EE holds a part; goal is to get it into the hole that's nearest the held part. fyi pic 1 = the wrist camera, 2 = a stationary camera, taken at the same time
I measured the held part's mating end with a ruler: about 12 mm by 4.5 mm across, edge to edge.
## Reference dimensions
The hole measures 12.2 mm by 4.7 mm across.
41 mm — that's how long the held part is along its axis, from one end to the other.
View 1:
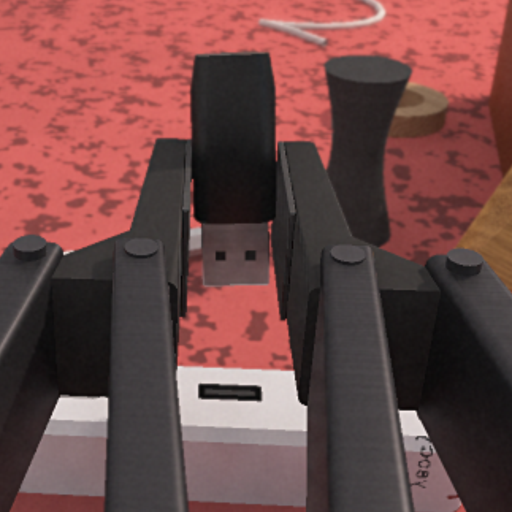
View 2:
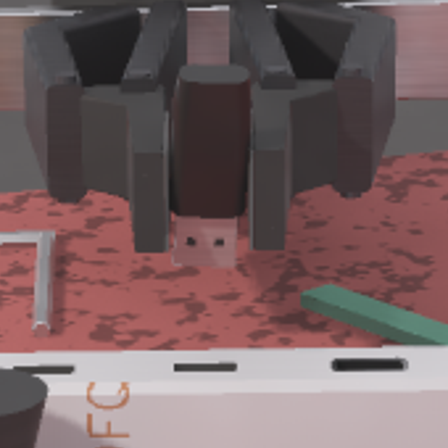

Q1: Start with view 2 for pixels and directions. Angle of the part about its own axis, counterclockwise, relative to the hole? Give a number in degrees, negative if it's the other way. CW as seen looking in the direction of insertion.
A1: 0

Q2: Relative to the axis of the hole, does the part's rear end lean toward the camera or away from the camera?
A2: toward

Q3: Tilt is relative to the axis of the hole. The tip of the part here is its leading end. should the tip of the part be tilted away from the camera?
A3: no

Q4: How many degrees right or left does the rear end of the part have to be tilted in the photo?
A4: 3° left.

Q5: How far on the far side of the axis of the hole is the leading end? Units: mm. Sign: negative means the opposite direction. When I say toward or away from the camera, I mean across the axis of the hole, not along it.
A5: -3
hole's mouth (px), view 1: [230, 392]
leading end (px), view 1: [235, 282]
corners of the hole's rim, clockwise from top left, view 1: [198, 383], [261, 385], [262, 401], [198, 398]
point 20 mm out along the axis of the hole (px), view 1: [234, 305]
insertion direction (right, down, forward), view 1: [0.00, 0.88, 0.48]
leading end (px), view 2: [204, 261]
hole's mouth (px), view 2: [205, 367]
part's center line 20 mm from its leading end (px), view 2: [208, 171]
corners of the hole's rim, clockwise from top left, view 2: [174, 363], [236, 362], [237, 371], [174, 372]
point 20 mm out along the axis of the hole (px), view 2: [204, 271]
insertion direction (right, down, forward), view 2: [0.06, 0.92, 0.38]
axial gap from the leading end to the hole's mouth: 23 mm
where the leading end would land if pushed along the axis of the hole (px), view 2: [205, 372]
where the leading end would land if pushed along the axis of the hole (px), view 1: [230, 382]
